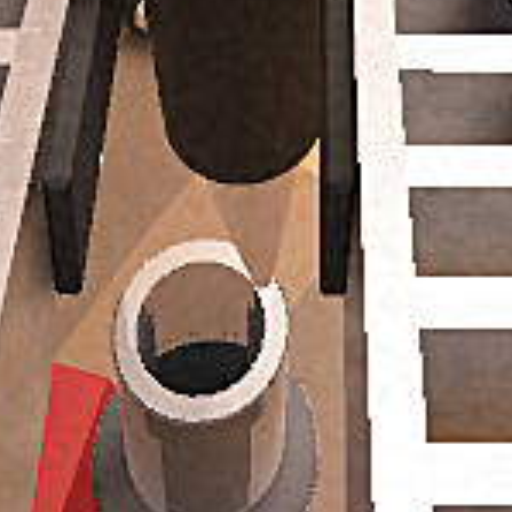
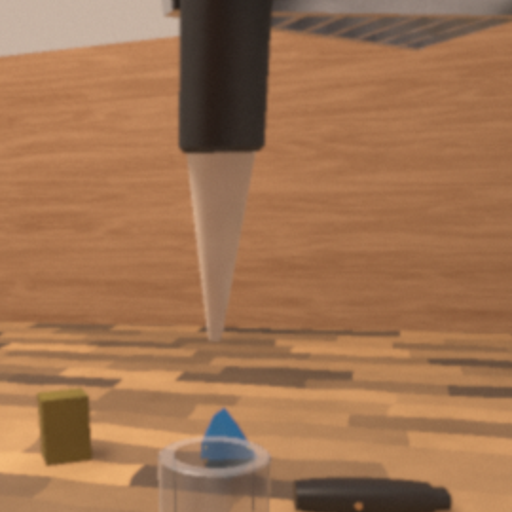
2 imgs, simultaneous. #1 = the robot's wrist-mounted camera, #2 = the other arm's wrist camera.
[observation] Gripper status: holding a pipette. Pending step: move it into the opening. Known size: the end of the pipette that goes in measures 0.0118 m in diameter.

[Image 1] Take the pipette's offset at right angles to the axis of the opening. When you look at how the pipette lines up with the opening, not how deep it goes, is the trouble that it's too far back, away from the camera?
No
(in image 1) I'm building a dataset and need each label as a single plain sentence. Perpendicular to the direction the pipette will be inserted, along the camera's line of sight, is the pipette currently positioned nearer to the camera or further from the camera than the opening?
It is positioned nearer to the camera.
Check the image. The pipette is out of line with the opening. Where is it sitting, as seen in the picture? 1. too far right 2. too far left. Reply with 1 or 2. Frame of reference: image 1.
1
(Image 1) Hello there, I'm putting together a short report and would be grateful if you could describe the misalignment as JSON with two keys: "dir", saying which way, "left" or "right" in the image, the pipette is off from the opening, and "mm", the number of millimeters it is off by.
{"dir": "right", "mm": 6.9}
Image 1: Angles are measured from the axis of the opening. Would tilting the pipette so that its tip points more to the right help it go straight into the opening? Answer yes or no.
no
